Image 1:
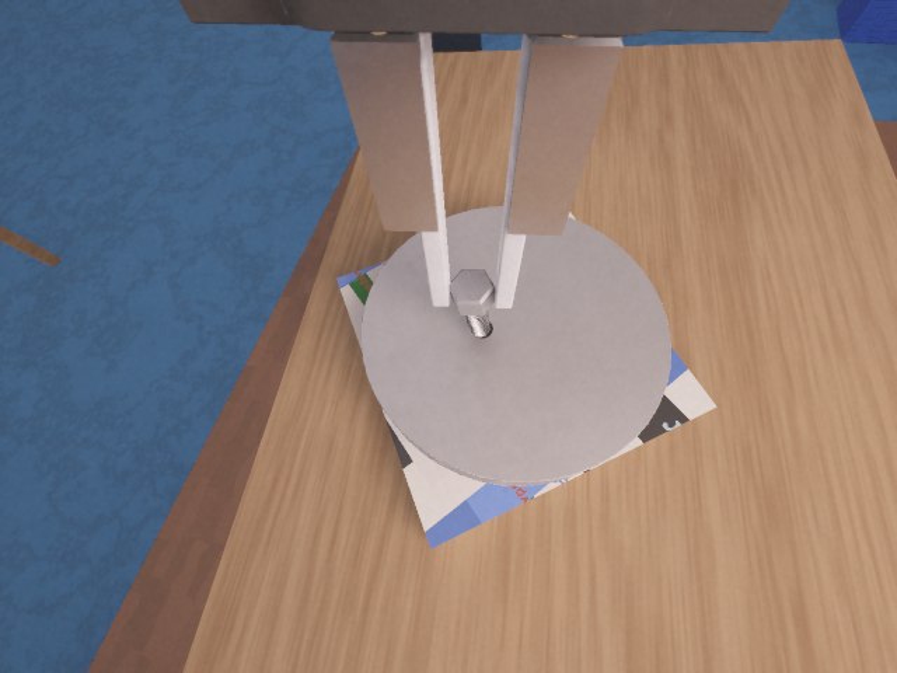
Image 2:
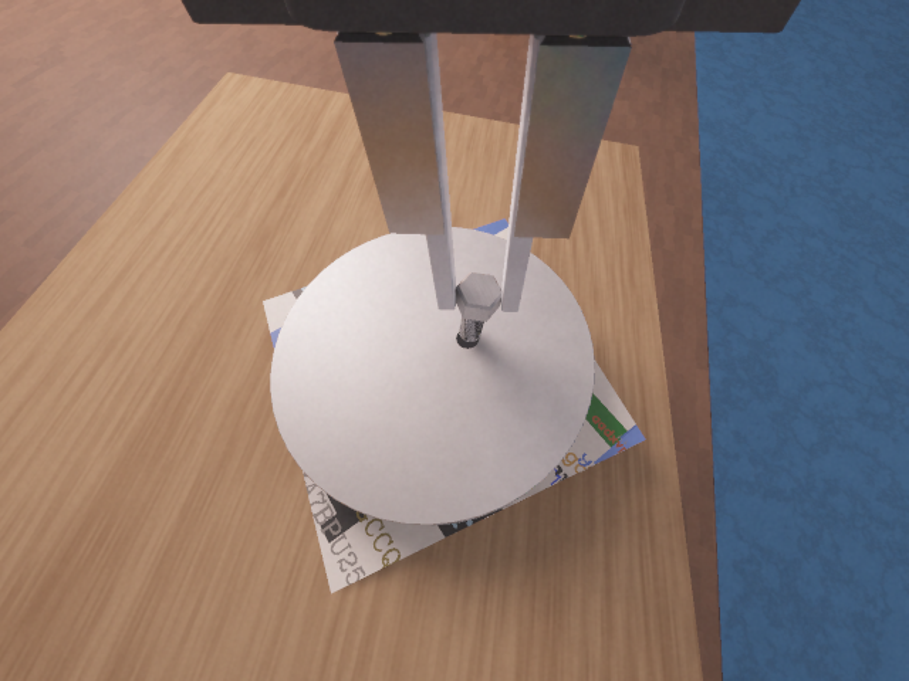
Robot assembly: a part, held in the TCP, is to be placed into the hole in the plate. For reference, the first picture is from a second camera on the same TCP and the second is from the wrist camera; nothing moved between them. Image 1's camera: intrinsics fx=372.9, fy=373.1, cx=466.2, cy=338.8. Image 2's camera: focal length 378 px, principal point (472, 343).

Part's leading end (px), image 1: (479, 328)
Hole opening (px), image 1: (481, 328)
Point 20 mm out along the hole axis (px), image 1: (483, 310)
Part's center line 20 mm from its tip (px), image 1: (475, 309)
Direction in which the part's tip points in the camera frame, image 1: [0.13, 0.43, 0.89]
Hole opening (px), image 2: (467, 338)
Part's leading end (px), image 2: (469, 332)
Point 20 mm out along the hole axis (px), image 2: (466, 320)
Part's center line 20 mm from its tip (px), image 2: (474, 313)
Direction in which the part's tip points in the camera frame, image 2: [-0.12, 0.43, 0.89]
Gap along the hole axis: 3.5 mm
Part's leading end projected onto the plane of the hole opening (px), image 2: (469, 335)
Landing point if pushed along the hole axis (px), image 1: (479, 330)

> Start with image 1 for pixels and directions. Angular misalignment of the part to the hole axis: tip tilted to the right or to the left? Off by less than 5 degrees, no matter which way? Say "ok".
Right

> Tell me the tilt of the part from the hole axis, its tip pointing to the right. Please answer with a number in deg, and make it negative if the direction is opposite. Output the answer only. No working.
7

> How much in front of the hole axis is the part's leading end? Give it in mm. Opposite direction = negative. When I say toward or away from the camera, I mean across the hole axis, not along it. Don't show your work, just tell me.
1.7

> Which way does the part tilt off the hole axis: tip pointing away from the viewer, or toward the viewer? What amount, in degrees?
1 degree away
